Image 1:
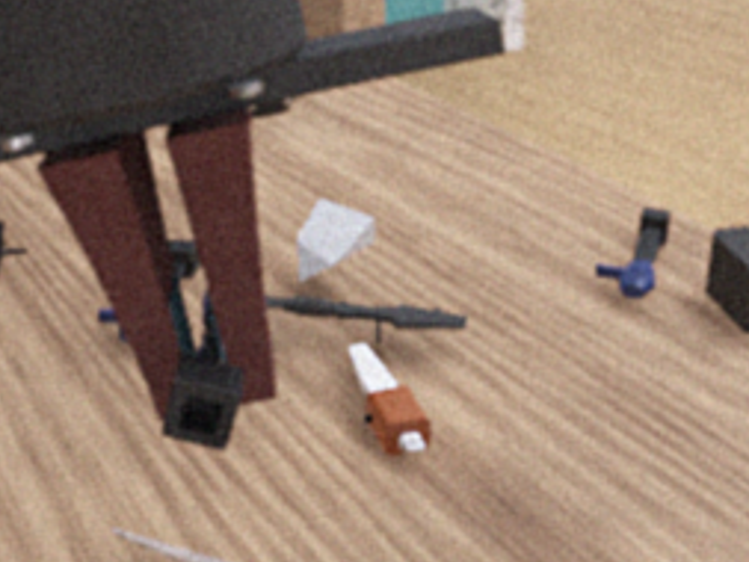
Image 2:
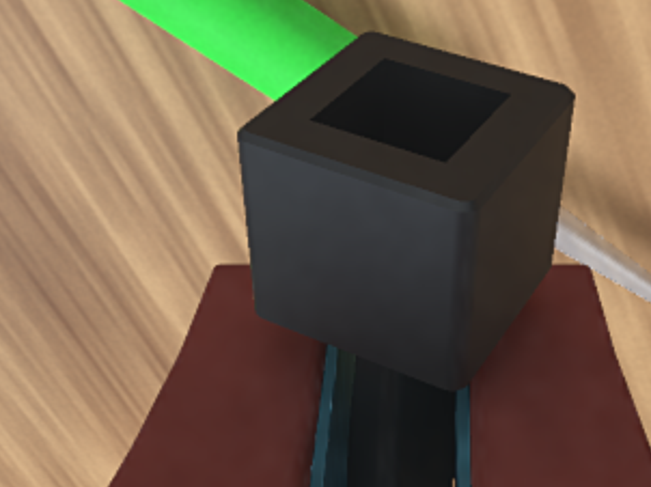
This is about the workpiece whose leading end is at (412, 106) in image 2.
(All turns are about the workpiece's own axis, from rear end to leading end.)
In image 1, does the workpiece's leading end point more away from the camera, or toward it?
toward
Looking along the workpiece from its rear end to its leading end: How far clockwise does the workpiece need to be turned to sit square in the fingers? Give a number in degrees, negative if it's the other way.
27
